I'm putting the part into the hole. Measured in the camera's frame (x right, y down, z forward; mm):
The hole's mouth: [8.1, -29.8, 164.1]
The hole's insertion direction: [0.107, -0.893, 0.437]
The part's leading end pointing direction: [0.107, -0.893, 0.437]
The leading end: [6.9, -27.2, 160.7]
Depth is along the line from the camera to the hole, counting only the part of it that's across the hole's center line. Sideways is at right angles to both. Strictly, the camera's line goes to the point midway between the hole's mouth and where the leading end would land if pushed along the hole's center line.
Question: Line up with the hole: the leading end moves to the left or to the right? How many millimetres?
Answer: Right, 1 mm

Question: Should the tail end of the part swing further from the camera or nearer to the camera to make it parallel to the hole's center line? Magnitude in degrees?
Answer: 0°

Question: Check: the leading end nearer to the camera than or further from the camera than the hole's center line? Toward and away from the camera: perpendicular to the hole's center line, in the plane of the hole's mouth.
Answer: Nearer
